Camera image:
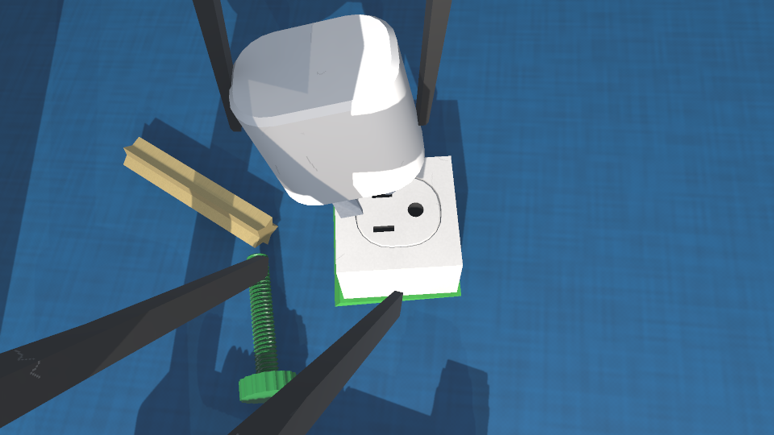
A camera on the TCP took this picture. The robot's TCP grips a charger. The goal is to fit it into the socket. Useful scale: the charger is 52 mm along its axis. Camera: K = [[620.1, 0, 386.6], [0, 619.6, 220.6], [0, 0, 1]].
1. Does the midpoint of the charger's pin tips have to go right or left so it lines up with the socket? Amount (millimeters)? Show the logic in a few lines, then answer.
Leading end at (368, 192), socket at (398, 210)
Gap along the axis ≈ 33.2 mm
Pushed straight in, it lands at (374, 239)
Its miss has a component of 25.5 px left
Scale that way ≈ 3.02 px/mm
Offset = 25.5 / 3.02 = 8.4 mm
Final answer: 8.4 mm right
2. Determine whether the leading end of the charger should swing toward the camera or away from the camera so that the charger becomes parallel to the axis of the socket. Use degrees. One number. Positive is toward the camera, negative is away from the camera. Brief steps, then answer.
Leading end at (368, 192)
50 mm back along its center line: (312, 69)
If it were straight, that would be at (354, 79)
The difference has a component of 15.9 px away from the camera
At about 3.85 px/mm, that's 15.9 / 3.85 = 4.1 mm
Its back end leans asin(4.1 / 50) = 5° that way, so its leading end points toward the camera
Final answer: -5
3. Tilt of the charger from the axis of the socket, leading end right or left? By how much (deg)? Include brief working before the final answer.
Leading end at (368, 192)
50 mm back along its center line: (312, 69)
If it were straight, that would be at (354, 79)
The difference has a component of 42.1 px left
At about 4.8 px/mm, that's 42.1 / 4.8 = 8.8 mm
Its back end leans asin(8.8 / 50) = 10° that way, so its leading end points right
Final answer: 10 degrees right
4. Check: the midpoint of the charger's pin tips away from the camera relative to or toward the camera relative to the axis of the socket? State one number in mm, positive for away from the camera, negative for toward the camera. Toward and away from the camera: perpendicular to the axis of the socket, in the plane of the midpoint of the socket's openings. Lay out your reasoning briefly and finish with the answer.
Leading end at (368, 192), socket at (398, 210)
Gap along the axis ≈ 33.2 mm
Pushed straight in, it lands at (374, 239)
Its miss has a component of 26.4 px toward the camera
Scale that way ≈ 2.74 px/mm
Offset = 26.4 / 2.74 = 9.6 mm
Final answer: -9.6
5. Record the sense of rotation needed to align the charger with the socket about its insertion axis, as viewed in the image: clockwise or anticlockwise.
clockwise
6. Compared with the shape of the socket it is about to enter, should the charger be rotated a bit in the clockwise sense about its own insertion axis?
Yes
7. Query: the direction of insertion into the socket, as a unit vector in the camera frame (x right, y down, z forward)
[0.03, 0.42, 0.91]
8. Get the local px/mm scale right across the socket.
3.0
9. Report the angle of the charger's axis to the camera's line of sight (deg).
34
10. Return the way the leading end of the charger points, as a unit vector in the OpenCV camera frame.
[0.21, 0.48, 0.85]
